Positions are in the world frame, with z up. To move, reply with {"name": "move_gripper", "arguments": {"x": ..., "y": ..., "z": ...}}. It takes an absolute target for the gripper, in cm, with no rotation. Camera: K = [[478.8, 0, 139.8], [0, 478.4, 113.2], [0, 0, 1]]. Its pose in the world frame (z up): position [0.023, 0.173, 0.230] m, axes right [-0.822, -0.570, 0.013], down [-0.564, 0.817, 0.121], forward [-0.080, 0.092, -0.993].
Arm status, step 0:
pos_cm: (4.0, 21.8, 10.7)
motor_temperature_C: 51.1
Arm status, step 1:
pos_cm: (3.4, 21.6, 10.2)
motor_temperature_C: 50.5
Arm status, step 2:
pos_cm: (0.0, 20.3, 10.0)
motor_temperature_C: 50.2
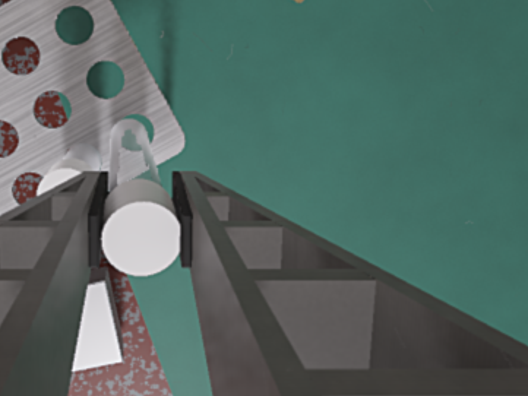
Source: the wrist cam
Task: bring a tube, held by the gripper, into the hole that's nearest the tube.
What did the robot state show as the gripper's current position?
(0.0, 20.3, 10.0)
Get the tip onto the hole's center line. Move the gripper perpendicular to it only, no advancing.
{"name": "move_gripper", "arguments": {"x": -0.2, "y": 20.1, "z": 10.0}}
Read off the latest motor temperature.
50.2 C
